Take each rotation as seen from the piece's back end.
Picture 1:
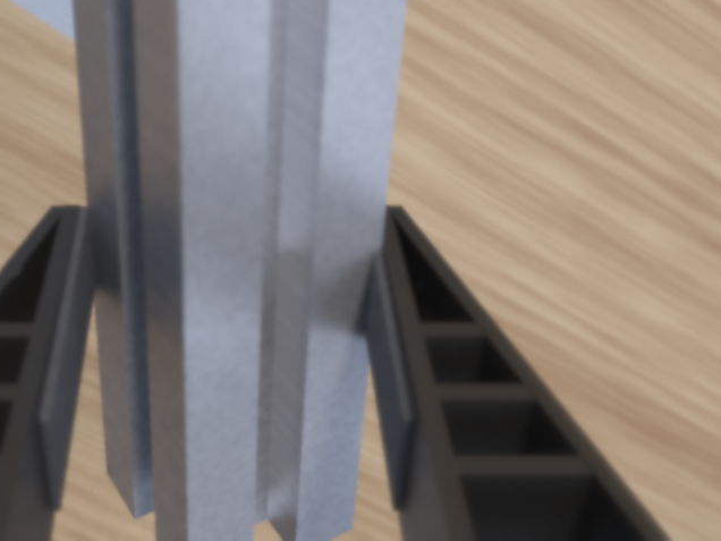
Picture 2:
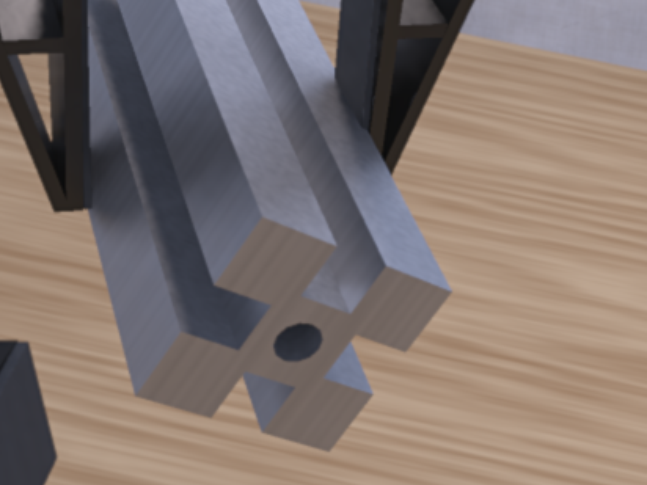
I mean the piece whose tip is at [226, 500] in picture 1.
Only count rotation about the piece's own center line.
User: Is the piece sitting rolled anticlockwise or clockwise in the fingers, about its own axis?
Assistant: Anticlockwise
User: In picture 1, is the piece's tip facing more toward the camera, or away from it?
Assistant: Away
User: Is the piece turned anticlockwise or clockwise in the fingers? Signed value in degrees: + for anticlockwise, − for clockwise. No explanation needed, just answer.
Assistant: 30
